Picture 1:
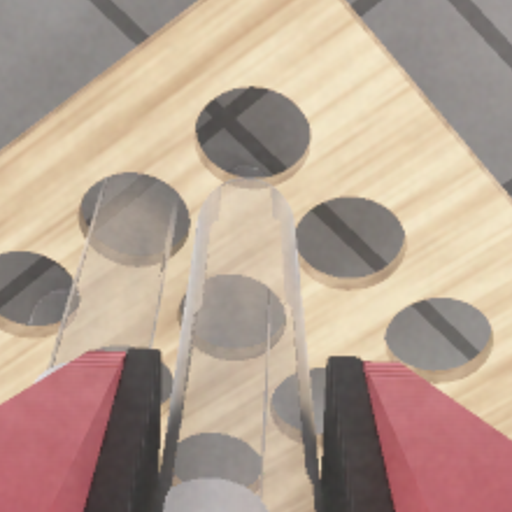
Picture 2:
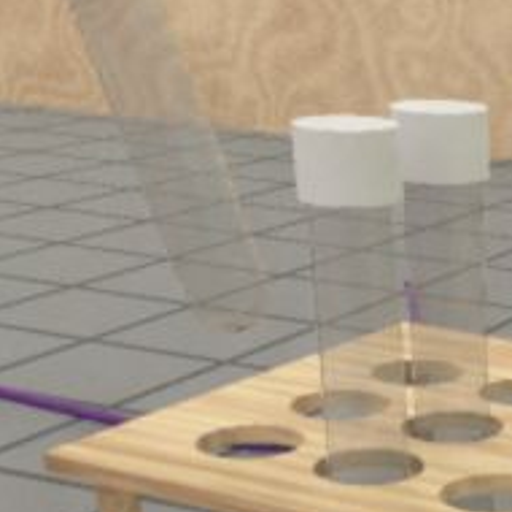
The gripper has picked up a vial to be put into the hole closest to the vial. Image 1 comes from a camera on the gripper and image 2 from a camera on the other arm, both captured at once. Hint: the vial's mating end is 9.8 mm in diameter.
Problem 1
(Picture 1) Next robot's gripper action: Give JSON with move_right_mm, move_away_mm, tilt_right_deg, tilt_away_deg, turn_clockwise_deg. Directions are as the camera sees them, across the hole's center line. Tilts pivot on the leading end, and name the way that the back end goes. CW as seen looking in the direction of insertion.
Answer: {"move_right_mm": 0.0, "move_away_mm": -0.5, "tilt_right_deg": -1, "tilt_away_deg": 15, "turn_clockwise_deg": 0}
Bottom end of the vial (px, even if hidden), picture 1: (246, 211)
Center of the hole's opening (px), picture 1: (252, 139)
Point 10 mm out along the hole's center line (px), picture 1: (248, 185)
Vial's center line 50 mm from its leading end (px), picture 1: (240, 467)
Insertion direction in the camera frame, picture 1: [0.06, -0.46, 0.89]
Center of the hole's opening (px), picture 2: (250, 441)
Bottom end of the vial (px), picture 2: (242, 329)
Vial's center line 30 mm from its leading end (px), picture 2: (146, 78)
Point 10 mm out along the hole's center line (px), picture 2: (242, 364)
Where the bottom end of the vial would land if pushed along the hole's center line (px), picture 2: (254, 440)
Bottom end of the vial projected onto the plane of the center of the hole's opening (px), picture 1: (252, 142)
